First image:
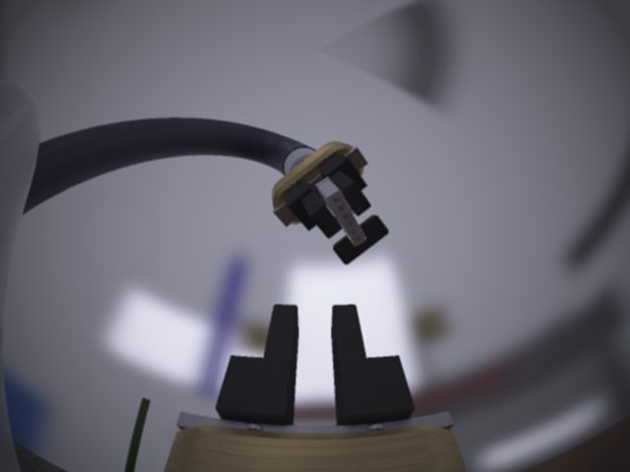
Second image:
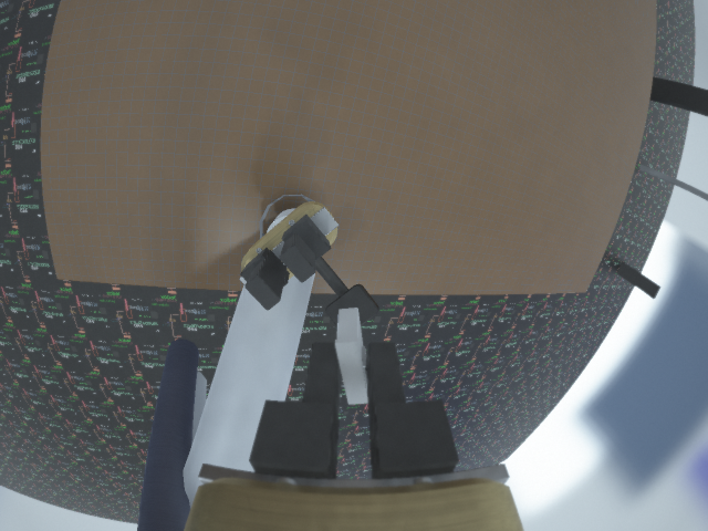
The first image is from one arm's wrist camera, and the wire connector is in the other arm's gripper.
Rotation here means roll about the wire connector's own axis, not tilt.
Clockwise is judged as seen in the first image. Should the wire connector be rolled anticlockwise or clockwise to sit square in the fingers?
Anticlockwise
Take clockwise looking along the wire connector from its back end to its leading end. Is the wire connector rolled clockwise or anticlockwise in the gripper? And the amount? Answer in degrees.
Anticlockwise, 6 degrees
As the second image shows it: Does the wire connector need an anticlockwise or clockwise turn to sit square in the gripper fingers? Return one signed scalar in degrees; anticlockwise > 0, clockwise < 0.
-6
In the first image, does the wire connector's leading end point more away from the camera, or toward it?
Toward
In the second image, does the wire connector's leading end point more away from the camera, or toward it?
Away
